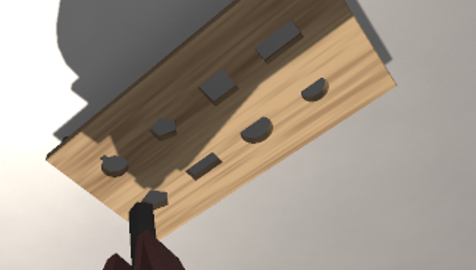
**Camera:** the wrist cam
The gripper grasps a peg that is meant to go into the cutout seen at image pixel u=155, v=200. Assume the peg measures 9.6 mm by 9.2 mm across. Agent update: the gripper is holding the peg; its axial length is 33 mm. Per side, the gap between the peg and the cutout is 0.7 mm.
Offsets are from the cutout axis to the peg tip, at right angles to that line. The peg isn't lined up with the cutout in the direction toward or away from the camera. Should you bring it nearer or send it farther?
Farther
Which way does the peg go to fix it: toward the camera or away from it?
Away from the camera, 8 mm.
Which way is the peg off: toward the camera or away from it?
Toward the camera, 8 mm.
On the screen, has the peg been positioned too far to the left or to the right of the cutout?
It has been positioned too far to the left.
